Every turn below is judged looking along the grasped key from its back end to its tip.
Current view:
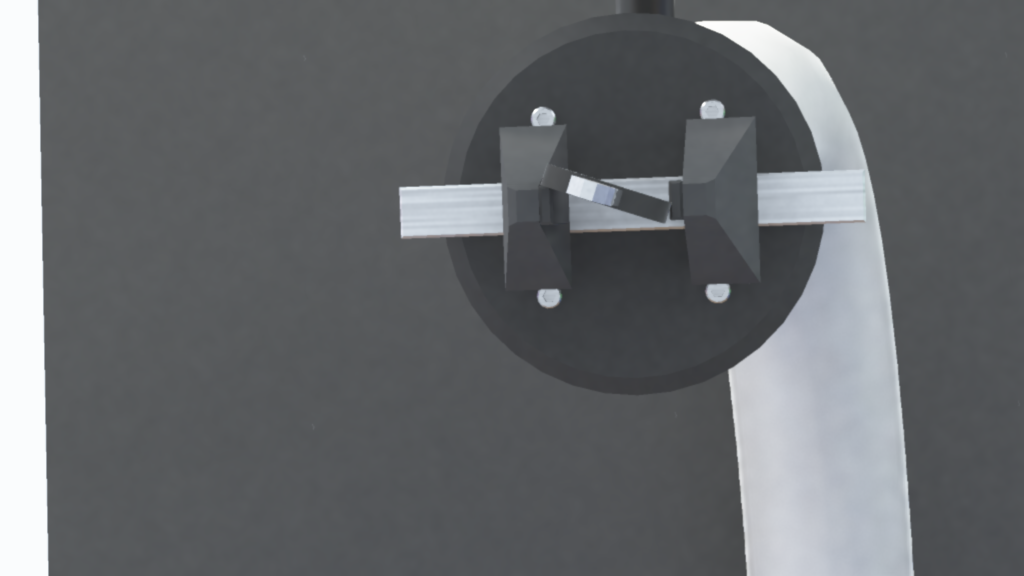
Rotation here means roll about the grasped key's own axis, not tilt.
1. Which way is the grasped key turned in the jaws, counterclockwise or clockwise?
Counterclockwise
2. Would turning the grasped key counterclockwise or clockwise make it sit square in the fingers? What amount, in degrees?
Clockwise, 20°
